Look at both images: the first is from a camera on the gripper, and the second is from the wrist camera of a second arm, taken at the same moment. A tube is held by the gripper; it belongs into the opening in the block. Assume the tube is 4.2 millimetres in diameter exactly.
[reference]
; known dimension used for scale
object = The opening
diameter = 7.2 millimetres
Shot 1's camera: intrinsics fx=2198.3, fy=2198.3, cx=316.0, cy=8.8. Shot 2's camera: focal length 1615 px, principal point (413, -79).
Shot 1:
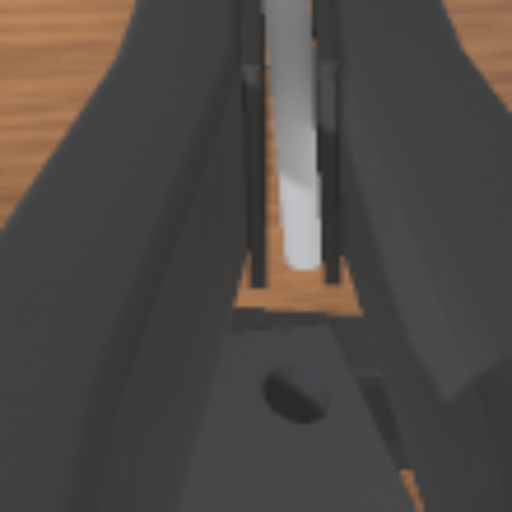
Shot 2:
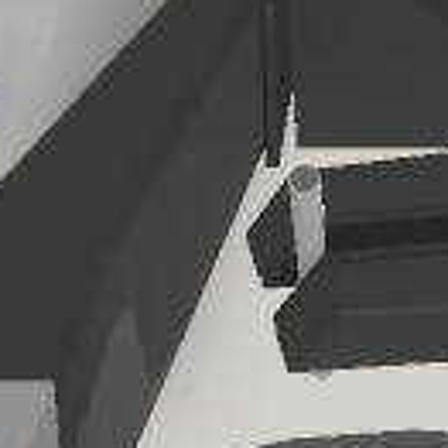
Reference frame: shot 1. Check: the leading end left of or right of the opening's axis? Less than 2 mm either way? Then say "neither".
left

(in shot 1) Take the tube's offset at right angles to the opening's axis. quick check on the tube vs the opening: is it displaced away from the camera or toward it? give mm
away from the camera, 7.4 mm

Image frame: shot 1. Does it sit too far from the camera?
Yes.

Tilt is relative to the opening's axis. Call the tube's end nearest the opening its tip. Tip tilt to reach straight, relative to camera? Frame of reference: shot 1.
13.8° toward the camera.

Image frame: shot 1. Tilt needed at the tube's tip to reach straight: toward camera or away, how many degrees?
Toward, 13.8°

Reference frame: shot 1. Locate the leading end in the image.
(305, 253)

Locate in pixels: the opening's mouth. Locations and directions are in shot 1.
(296, 394)

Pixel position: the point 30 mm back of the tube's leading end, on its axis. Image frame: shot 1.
(290, 57)

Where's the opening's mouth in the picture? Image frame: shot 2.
(372, 110)

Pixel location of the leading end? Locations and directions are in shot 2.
(304, 178)

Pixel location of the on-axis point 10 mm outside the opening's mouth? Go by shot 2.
(374, 167)

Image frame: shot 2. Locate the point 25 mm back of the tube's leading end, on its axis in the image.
(311, 251)

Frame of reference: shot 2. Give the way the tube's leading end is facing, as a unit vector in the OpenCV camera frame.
[0.02, -0.55, -0.83]

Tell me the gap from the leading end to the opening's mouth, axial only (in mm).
11.1 mm

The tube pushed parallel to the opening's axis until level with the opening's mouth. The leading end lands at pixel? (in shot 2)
(300, 114)

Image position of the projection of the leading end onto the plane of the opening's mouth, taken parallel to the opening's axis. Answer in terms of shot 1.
(272, 323)

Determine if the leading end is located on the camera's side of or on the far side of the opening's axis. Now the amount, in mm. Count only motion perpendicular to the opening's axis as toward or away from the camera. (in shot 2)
camera's side, 0.3 mm
